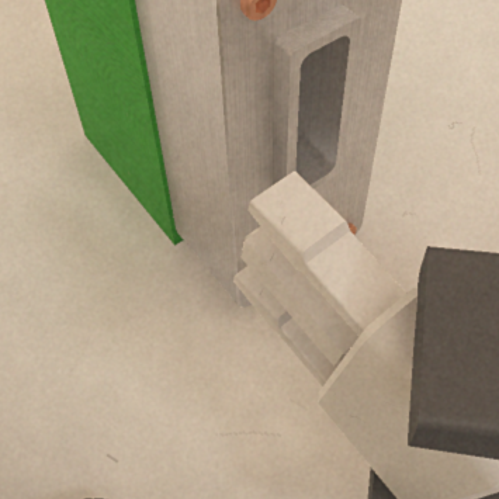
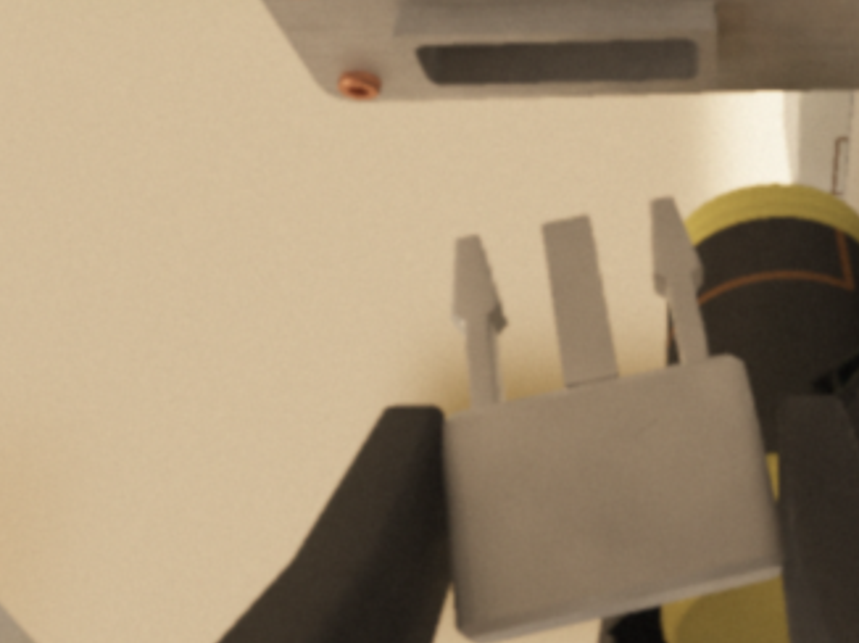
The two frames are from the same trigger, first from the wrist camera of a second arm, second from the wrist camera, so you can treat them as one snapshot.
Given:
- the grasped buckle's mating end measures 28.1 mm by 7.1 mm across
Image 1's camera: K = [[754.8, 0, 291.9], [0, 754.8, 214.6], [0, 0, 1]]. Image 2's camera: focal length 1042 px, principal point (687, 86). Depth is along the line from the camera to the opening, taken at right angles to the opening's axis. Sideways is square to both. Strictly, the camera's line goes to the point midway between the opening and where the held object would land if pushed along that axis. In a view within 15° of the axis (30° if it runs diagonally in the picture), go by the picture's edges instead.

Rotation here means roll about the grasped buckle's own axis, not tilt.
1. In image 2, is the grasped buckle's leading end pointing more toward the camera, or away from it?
away
